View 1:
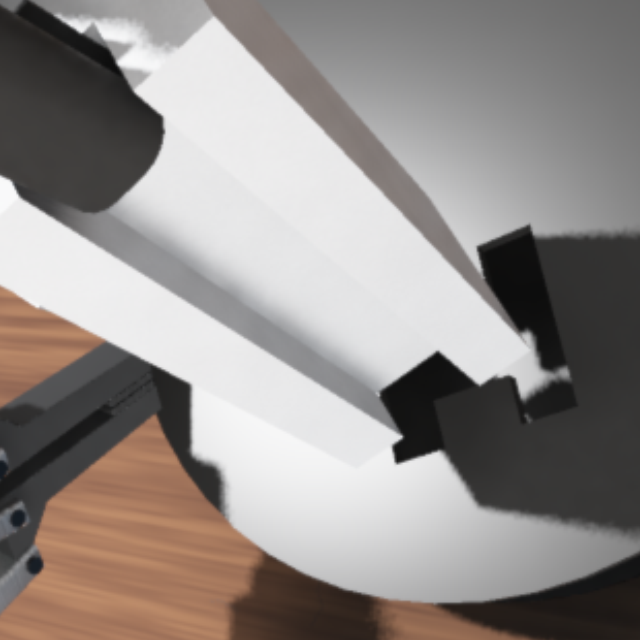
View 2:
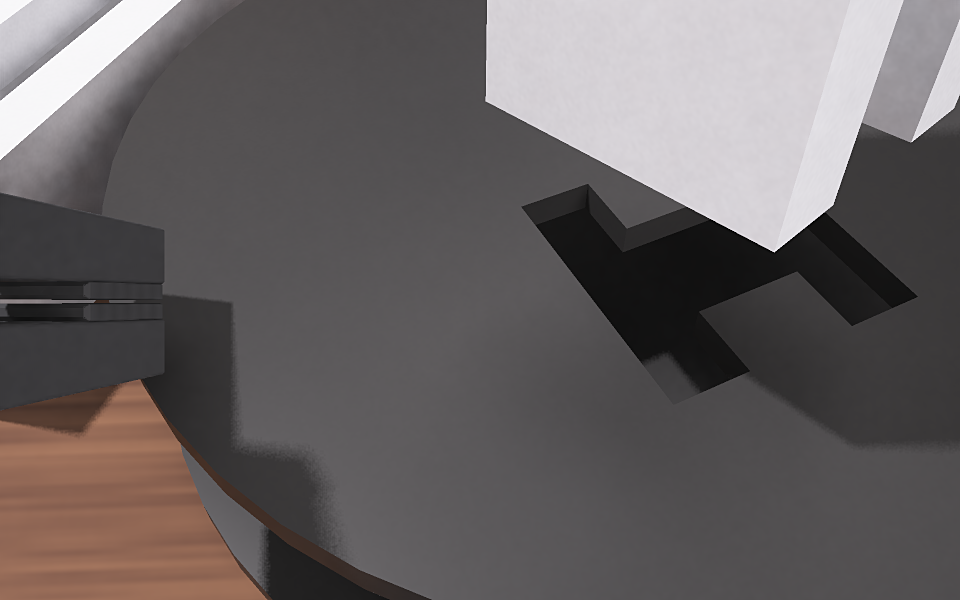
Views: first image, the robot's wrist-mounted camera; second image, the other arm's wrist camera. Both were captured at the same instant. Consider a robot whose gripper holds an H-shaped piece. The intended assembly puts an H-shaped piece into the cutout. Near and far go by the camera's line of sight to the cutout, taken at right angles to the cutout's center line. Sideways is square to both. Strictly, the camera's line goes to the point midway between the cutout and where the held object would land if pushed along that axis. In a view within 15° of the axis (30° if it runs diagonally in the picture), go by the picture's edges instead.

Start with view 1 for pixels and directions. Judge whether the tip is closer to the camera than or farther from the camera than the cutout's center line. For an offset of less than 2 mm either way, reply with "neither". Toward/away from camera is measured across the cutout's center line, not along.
farther
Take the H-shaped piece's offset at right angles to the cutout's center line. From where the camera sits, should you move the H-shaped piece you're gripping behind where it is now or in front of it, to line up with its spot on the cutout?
In front
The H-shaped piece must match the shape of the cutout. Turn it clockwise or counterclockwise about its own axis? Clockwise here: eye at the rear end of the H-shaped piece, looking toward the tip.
clockwise
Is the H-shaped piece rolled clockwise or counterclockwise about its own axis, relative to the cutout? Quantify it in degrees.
counterclockwise, 17.9 degrees
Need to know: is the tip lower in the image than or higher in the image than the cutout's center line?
lower
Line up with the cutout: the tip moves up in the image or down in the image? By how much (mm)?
up, 3.0 mm
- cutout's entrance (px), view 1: (460, 348)
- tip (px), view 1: (392, 333)
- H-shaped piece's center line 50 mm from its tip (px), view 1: (289, 250)
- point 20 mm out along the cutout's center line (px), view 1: (427, 332)
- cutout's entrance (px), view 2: (709, 249)
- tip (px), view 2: (719, 104)
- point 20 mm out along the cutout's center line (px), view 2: (740, 140)
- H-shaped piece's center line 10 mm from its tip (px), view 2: (736, 26)
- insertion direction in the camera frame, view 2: [0.00, 0.66, 0.75]
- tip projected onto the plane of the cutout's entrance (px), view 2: (681, 258)
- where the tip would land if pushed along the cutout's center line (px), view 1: (439, 354)
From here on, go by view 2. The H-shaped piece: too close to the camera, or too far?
Too close
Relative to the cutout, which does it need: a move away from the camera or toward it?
away
